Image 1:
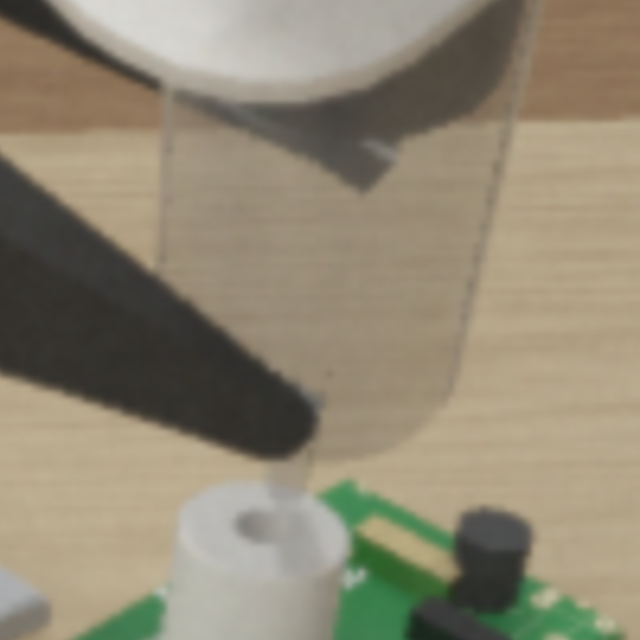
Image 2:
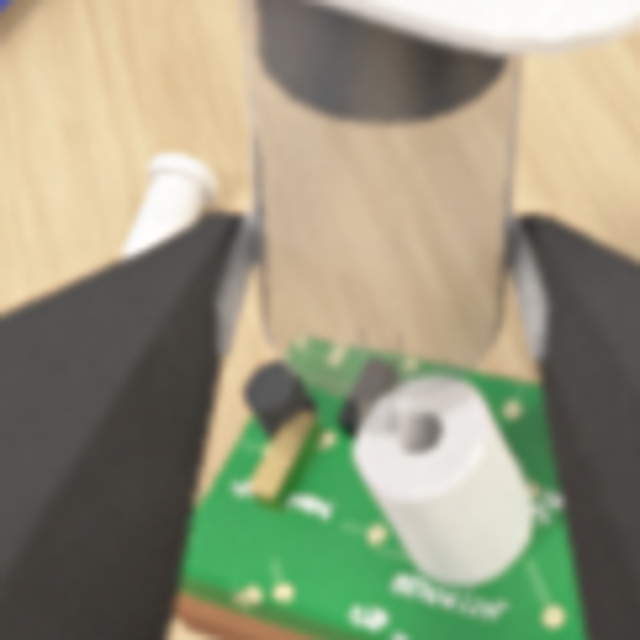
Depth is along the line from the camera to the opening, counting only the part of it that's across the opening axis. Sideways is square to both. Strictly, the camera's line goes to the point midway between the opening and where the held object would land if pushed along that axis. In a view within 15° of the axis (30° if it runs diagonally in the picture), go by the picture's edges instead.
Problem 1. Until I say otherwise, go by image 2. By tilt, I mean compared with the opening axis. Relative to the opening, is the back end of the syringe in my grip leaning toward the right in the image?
Yes

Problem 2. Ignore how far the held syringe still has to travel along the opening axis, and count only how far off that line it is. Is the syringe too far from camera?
Yes

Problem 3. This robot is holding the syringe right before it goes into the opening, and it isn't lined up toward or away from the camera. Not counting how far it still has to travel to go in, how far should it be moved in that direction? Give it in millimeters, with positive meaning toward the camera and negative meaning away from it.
+2.2 mm

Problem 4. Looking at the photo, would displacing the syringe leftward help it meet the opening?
No

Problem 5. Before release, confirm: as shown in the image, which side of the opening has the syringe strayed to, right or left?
Left
